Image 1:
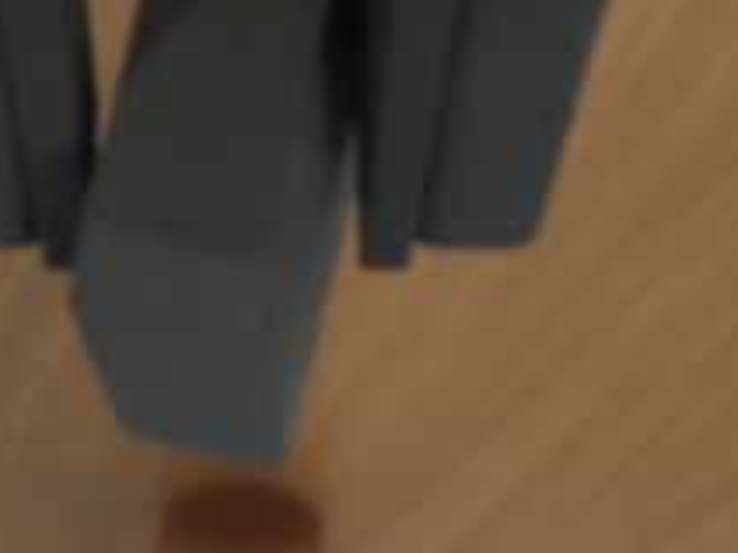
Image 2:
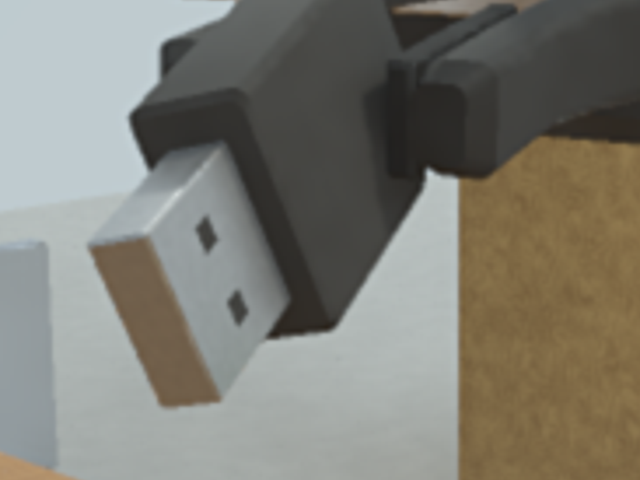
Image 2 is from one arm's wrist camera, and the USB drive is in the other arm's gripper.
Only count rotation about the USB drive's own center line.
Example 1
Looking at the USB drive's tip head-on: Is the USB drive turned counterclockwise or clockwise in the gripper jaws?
Counterclockwise

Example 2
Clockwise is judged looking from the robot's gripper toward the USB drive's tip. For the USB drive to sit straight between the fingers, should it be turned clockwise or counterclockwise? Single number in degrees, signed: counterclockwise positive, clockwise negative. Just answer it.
15

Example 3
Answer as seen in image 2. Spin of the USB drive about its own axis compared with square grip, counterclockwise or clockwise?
Counterclockwise
